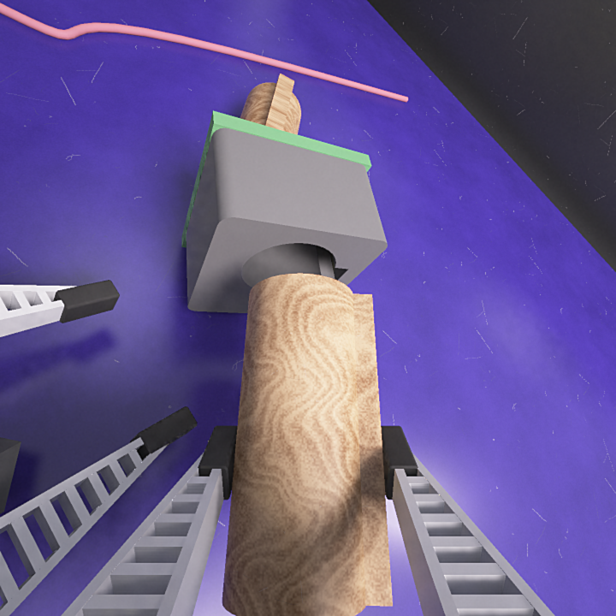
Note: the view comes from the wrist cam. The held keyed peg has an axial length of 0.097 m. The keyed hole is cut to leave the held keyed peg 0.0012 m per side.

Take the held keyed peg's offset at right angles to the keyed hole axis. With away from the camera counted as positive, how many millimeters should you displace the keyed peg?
14.8 mm

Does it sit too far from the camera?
No.

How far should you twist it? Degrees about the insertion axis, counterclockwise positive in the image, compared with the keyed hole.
-24.9

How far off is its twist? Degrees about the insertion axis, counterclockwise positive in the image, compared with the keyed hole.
+24.9

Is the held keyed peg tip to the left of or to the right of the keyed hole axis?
Right

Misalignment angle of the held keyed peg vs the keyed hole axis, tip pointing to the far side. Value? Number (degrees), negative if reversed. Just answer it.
0.9

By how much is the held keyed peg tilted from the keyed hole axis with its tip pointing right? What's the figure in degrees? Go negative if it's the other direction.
9.5

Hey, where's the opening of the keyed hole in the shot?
[289, 270]

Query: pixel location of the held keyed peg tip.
[301, 299]

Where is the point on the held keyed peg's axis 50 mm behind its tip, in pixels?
[298, 429]

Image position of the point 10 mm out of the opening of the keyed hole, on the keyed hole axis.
[292, 289]

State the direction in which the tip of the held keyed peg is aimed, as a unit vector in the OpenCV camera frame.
[0.01, -0.91, 0.41]

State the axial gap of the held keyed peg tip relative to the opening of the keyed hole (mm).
22.4 mm

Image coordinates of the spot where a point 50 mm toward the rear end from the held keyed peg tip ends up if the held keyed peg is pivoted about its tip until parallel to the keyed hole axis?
[322, 427]

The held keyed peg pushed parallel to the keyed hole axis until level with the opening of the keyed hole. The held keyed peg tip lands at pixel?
[293, 252]

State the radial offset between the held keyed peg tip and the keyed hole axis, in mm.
15.1 mm
